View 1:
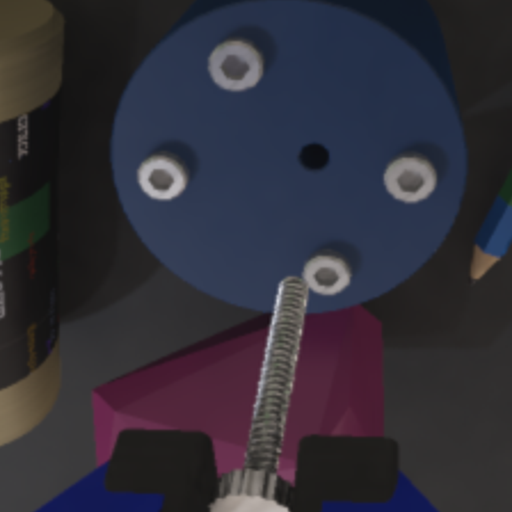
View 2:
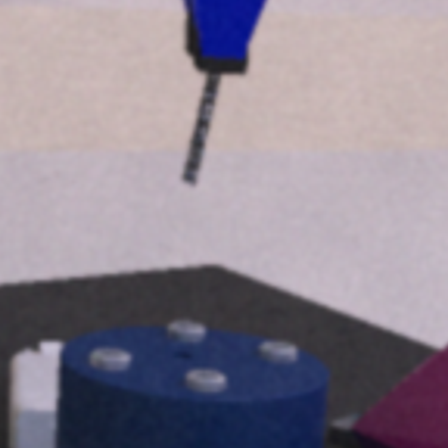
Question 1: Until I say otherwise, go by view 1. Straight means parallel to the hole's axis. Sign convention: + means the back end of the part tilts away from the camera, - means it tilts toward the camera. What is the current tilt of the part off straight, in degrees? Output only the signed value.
+9.5
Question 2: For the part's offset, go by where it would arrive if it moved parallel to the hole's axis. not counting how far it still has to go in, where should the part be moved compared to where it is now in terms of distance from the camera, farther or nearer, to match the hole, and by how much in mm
farther, 1 mm
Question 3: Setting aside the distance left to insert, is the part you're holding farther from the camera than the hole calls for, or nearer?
Nearer
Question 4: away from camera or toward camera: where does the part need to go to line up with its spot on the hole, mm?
away from camera, 1 mm
